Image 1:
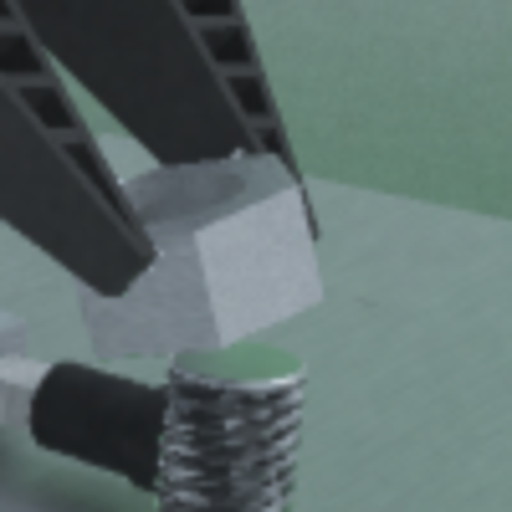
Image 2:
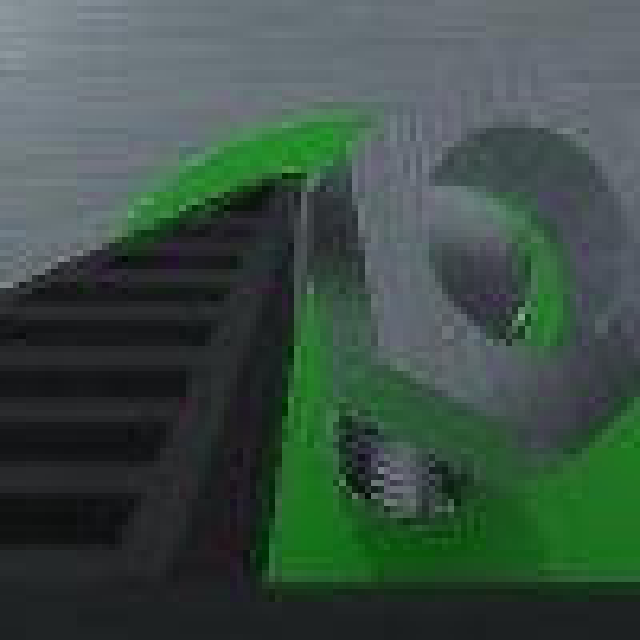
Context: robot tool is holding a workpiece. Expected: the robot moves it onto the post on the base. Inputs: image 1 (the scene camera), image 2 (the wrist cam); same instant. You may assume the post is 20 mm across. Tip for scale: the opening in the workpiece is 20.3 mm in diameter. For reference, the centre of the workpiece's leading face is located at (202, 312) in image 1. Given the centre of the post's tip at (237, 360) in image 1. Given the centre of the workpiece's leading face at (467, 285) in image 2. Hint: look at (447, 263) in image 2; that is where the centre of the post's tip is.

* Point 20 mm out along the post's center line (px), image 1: (250, 222)
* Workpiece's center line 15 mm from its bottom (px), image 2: (521, 238)
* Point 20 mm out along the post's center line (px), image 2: (474, 148)
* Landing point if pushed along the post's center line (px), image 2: (459, 316)
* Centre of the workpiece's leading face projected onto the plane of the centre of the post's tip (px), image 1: (198, 351)

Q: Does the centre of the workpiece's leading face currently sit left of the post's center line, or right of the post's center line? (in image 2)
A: Right

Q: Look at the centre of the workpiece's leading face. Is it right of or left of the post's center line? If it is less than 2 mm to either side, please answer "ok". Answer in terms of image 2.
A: Right

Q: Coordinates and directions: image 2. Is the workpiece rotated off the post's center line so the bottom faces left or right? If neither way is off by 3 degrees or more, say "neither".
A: Left

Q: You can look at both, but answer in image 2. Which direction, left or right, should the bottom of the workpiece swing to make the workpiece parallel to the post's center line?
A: Right

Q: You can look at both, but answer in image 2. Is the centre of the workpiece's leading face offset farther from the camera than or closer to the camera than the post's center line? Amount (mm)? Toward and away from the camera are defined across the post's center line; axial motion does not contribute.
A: Closer, 5 mm

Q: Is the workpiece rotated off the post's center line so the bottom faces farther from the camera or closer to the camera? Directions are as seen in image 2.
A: Farther

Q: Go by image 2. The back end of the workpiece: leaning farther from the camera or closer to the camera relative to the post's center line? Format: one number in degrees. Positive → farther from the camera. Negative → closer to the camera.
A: -11
